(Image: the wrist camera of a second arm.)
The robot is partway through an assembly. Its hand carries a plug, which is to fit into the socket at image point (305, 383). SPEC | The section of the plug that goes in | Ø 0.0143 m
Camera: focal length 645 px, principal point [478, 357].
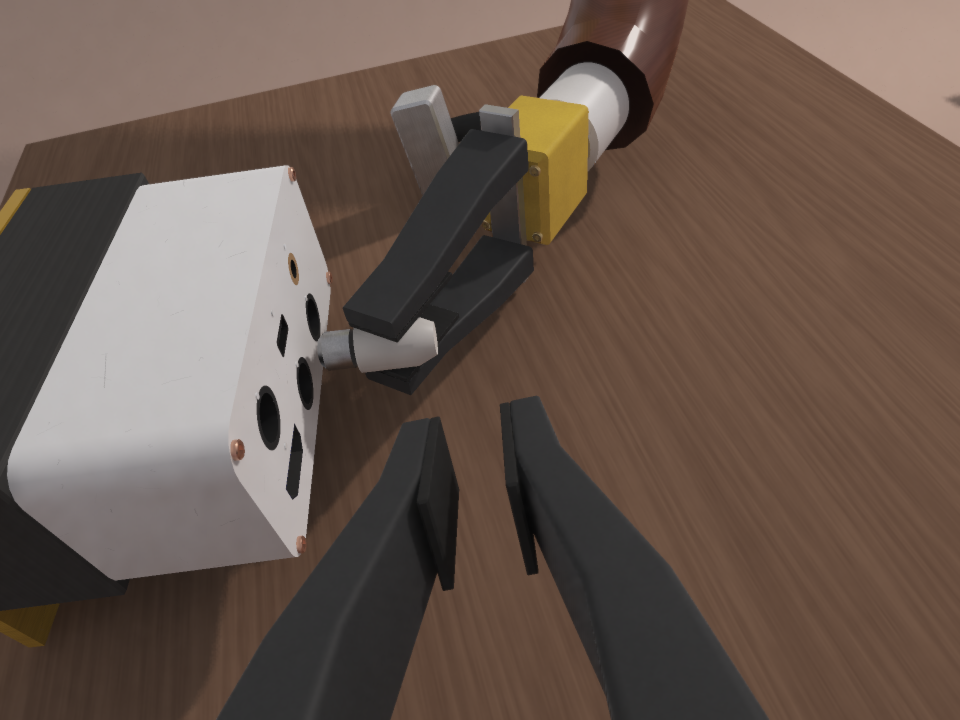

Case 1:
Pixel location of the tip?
[321, 352]

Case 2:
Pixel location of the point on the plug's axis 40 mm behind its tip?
[430, 338]

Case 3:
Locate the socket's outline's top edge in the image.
[302, 362]

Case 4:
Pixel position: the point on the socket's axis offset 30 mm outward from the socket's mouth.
[389, 372]

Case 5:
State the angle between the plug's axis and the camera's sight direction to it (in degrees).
75°

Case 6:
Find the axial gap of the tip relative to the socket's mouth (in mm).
5.7 mm

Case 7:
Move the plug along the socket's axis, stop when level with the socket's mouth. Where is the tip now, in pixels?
[305, 354]

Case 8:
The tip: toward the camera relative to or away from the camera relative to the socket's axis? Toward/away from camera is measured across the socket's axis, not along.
away

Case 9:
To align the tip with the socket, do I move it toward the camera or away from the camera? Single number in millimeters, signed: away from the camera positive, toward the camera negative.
-6.0
